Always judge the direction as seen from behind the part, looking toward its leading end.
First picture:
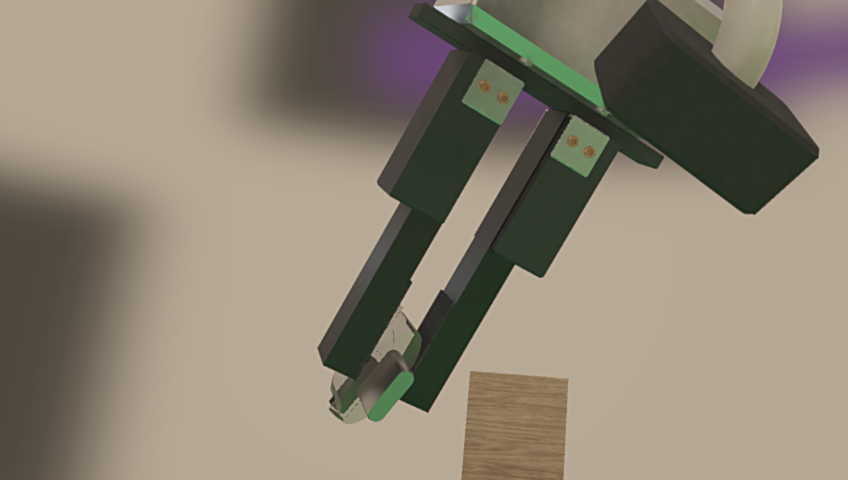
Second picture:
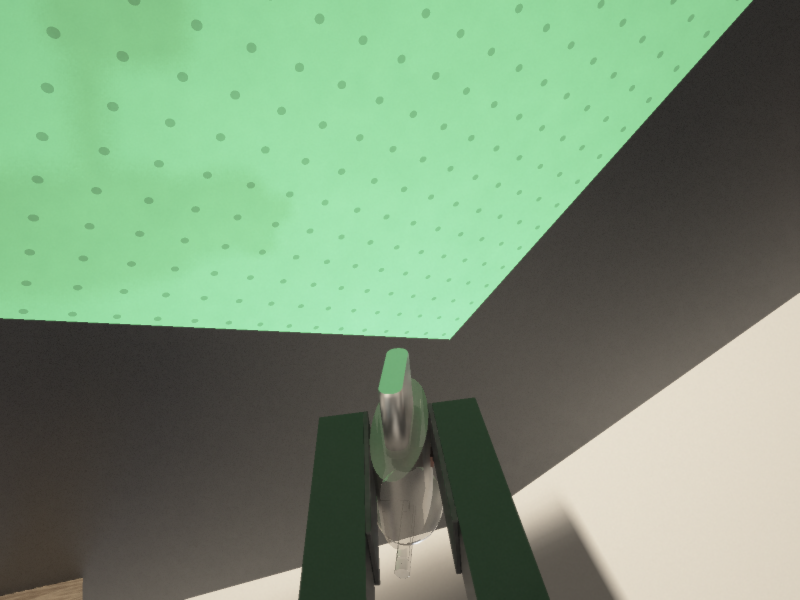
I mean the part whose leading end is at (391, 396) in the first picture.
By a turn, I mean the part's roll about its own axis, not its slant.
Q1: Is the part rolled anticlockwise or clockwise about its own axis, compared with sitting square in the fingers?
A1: anticlockwise
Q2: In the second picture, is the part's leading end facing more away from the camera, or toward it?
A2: toward
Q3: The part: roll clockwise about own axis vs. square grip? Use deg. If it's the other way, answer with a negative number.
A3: -11
